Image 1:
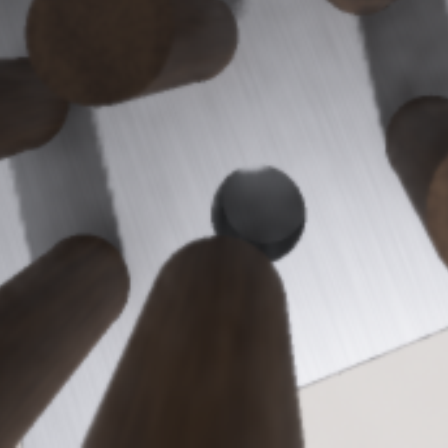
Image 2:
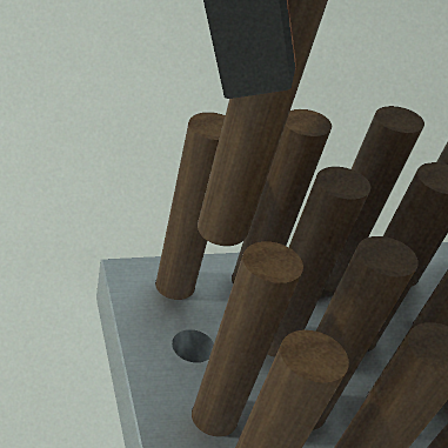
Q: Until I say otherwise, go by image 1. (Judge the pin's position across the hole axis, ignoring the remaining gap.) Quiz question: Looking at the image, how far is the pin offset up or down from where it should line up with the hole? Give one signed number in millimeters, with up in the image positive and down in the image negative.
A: -1.1 mm
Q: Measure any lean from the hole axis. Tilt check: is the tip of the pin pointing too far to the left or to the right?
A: left
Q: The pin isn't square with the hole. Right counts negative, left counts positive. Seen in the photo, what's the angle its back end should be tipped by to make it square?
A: 4°
